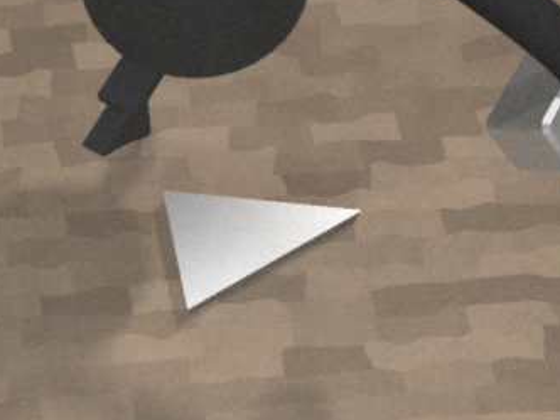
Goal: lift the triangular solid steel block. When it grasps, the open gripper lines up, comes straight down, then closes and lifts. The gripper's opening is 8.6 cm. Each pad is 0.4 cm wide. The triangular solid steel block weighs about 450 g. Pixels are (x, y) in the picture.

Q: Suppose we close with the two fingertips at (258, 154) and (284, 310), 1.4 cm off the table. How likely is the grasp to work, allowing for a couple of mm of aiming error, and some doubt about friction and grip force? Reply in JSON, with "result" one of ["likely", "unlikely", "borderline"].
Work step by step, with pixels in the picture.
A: Way in: clear.
The fingers overlap it by 0.3 cm from their tips.
Width at the pads: 3.2 cm
Once gripped, the pads press on it about 20° from head-on.
Weight: about 450 g
Center of mass: (237, 240), 1.8 cm horizontally from the middle of where it's gripped
The pads can hold that.
Answer: {"result": "likely"}
